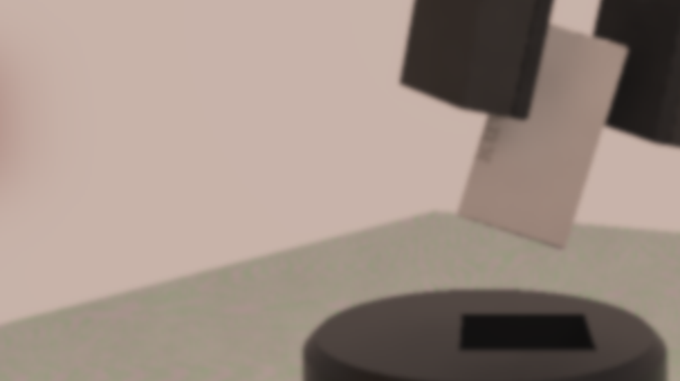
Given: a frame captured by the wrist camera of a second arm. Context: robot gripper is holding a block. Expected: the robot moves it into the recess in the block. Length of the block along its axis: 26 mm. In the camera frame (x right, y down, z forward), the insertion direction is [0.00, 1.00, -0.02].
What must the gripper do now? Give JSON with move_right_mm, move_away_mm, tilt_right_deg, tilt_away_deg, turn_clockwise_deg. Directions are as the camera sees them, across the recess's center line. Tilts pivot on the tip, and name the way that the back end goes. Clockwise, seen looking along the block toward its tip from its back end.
{"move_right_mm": 1.8, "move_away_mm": -7.1, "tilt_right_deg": -17, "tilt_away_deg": 0, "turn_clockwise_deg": -2}

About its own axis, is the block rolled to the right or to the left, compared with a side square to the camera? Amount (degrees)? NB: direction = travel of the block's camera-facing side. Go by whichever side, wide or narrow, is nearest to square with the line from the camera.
right, 2.0 degrees

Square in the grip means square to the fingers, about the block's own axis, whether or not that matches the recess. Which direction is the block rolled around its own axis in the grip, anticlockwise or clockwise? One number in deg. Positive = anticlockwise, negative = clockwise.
-28.6
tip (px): (511, 222)
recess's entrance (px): (525, 331)
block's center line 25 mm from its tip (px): (568, 40)
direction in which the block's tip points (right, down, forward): [-0.30, 0.95, 0.00]
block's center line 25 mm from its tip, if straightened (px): (511, 32)
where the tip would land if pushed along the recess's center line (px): (511, 316)
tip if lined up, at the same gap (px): (525, 233)
